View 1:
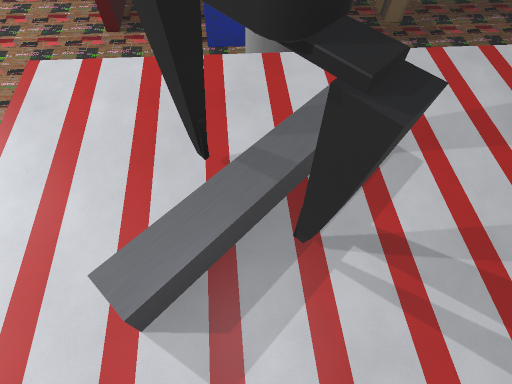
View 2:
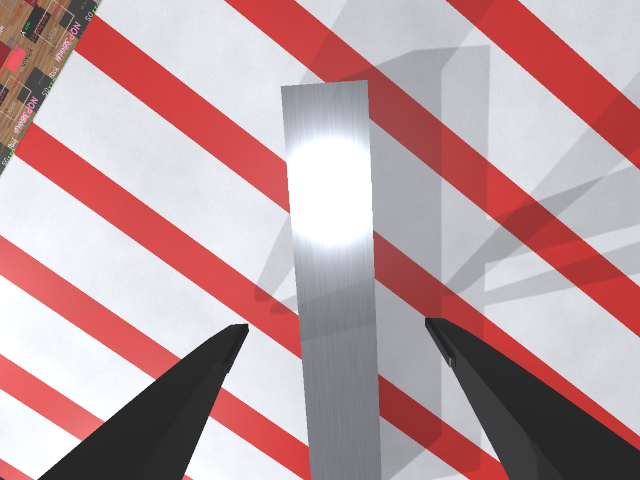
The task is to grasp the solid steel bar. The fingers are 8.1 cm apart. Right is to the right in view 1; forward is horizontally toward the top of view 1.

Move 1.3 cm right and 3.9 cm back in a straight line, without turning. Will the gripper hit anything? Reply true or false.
true
